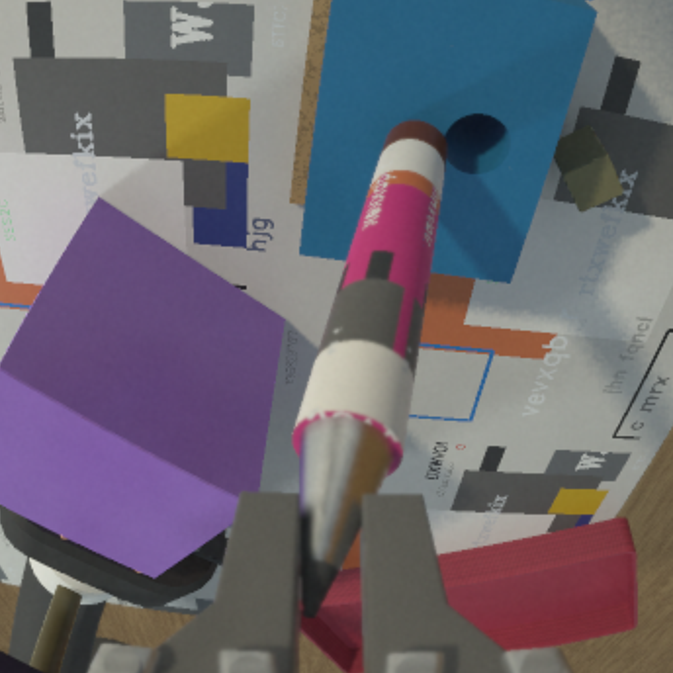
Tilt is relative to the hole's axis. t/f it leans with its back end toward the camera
true
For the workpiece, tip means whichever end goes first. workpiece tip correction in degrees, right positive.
-8
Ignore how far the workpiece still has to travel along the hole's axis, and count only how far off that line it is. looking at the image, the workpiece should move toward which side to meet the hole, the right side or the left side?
the right side
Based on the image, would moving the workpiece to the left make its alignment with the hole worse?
Yes
